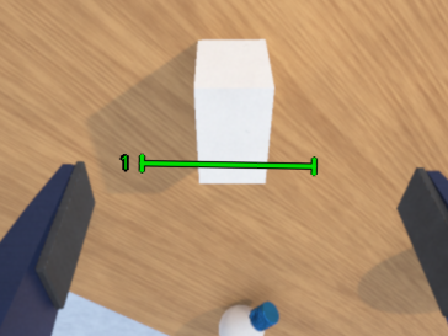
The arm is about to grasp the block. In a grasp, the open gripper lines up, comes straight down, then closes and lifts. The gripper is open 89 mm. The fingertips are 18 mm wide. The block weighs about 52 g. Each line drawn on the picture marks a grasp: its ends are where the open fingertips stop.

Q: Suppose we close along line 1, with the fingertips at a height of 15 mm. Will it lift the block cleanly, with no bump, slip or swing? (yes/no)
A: no
